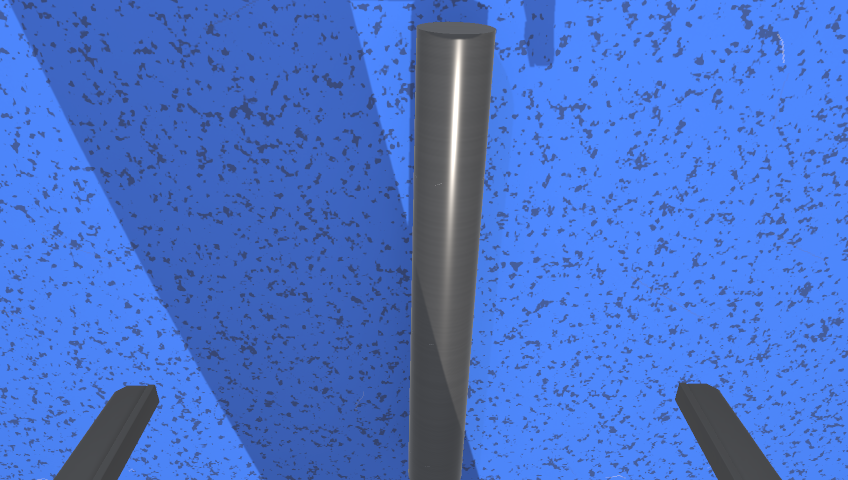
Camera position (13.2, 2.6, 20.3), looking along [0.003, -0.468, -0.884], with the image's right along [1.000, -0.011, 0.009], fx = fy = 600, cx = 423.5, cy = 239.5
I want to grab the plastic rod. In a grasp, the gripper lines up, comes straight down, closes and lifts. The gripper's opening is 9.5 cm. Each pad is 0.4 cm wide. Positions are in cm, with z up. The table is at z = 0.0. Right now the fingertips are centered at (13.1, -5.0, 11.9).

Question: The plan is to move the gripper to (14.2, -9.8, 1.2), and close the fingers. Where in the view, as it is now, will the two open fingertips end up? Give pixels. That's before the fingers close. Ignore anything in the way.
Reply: (323, 294) and (574, 293)

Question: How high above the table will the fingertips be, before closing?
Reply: 1.2 cm

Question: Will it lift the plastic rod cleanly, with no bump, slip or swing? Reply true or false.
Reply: true

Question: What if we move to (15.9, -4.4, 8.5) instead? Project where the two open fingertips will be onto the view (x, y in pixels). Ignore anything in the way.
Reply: (332, 267) and (749, 266)

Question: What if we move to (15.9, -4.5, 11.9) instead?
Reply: (310, 369) and (838, 367)

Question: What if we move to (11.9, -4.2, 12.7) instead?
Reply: (52, 391) and (631, 389)

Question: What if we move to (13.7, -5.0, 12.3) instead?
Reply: (185, 408) and (721, 406)

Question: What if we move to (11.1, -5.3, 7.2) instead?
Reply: (150, 275) and (526, 274)

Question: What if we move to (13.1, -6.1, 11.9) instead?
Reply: (168, 438) and (667, 436)

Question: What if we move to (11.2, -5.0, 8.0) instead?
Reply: (138, 281) and (535, 280)

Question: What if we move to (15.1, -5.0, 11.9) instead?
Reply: (266, 390) and (783, 388)
